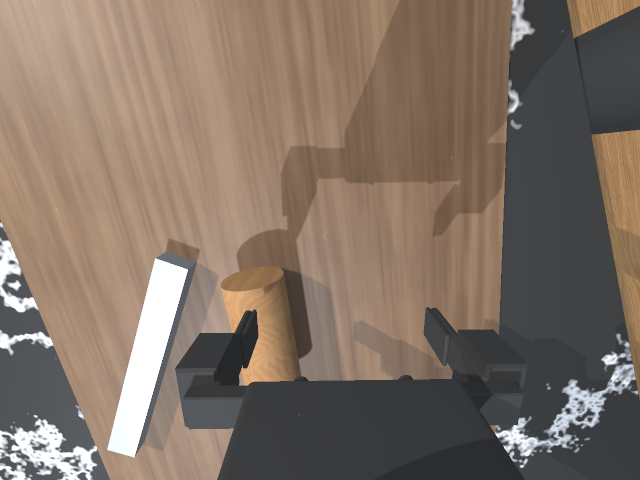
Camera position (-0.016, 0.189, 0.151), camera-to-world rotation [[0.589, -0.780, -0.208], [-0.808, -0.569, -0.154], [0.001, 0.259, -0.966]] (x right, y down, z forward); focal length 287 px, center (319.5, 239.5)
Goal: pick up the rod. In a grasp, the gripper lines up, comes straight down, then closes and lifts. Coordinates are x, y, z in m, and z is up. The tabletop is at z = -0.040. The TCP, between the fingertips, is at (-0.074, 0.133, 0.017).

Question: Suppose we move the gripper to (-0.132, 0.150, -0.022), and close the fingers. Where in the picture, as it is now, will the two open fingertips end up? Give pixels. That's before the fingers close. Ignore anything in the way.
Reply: (202, 340) and (329, 338)

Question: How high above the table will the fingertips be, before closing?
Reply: 0.018 m

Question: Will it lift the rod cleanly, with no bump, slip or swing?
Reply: Yes.

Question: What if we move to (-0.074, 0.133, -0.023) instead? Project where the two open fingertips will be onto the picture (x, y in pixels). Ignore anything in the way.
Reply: (270, 290) and (402, 288)
